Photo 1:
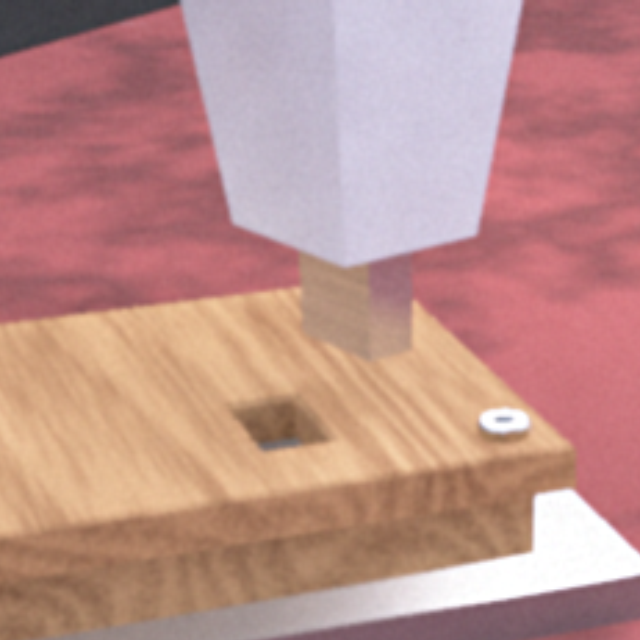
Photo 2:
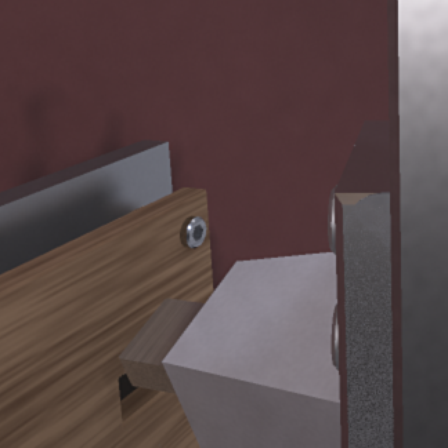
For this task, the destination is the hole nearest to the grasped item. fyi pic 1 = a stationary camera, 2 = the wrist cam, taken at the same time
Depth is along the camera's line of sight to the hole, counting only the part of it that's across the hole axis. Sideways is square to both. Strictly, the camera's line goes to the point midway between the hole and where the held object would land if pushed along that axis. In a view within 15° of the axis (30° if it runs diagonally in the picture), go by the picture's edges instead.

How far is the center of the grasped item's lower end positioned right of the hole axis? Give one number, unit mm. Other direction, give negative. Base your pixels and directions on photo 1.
8
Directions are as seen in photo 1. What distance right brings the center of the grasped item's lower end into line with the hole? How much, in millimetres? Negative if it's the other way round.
-8
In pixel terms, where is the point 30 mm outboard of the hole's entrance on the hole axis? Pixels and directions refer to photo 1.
(262, 128)
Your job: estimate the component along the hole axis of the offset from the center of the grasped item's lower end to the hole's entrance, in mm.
5
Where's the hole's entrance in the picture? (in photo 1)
(279, 421)
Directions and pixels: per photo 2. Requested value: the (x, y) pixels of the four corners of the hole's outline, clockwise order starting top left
(121, 379), (177, 337), (180, 377), (125, 423)
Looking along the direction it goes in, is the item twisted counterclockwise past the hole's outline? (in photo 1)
Yes.
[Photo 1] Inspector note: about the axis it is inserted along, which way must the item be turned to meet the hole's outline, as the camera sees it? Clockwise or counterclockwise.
clockwise
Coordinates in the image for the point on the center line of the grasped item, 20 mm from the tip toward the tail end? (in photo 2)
(268, 359)
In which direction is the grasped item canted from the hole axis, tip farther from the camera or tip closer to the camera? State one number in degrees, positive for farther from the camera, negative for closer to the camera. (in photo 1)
0
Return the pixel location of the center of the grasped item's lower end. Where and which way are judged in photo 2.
(147, 340)
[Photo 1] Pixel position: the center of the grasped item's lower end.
(357, 342)
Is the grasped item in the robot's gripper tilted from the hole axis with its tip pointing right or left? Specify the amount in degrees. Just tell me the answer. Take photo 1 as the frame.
1° left
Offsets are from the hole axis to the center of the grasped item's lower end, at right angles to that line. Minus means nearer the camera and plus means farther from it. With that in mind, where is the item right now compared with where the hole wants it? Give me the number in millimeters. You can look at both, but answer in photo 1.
+9 mm
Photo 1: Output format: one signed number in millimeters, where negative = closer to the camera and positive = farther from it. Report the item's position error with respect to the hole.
9
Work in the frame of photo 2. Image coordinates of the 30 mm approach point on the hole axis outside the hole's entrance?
(324, 413)
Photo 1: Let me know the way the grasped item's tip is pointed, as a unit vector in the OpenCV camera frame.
[-0.03, 0.89, 0.45]
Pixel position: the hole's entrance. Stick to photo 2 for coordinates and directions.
(152, 378)
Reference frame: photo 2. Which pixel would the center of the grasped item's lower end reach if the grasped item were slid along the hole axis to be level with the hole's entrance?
(119, 335)
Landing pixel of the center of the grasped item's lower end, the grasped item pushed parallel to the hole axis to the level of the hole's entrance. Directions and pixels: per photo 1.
(359, 388)
